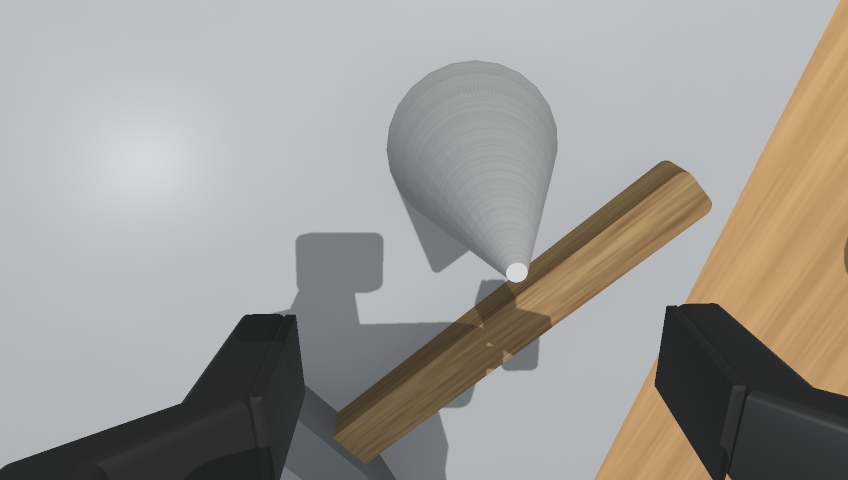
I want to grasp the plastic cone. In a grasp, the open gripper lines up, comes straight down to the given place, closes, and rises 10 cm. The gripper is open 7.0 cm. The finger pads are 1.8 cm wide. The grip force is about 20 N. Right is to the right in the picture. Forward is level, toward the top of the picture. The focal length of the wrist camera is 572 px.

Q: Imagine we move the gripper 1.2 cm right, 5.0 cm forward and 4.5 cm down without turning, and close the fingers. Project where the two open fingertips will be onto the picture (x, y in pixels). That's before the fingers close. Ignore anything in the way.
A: (373, 65) and (670, 57)

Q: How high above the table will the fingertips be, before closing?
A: 11.2 cm

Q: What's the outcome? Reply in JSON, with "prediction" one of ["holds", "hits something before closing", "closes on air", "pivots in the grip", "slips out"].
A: {"prediction": "closes on air"}
